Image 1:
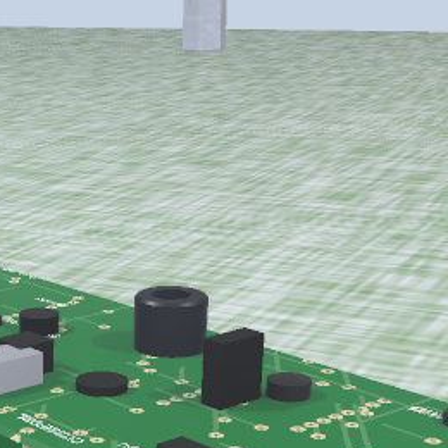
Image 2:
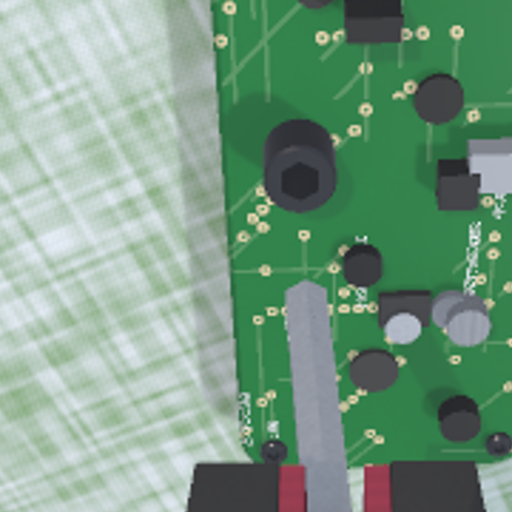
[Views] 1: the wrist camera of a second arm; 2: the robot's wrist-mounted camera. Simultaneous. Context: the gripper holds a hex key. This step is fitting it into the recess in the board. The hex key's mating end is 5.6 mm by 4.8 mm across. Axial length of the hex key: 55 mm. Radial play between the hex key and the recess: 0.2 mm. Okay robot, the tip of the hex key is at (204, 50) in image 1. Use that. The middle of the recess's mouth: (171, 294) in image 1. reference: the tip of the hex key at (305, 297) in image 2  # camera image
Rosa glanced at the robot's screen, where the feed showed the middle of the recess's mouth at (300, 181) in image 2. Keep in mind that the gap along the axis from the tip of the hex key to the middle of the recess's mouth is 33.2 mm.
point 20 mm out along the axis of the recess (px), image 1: (176, 150)
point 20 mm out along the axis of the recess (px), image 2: (303, 265)
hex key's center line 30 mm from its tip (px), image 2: (322, 466)
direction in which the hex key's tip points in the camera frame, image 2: [-0.05, -0.74, 0.67]
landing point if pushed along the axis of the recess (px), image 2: (299, 152)
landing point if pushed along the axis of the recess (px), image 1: (193, 300)

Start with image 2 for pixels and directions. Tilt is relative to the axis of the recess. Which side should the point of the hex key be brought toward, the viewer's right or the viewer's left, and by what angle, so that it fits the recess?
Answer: The viewer's right, 2.0°

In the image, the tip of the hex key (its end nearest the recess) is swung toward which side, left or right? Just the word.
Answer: left

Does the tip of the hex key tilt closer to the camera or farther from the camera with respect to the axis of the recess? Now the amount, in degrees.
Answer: closer, 0.1°

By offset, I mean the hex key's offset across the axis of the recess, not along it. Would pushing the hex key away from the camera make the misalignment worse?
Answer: No

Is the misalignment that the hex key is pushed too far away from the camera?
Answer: No
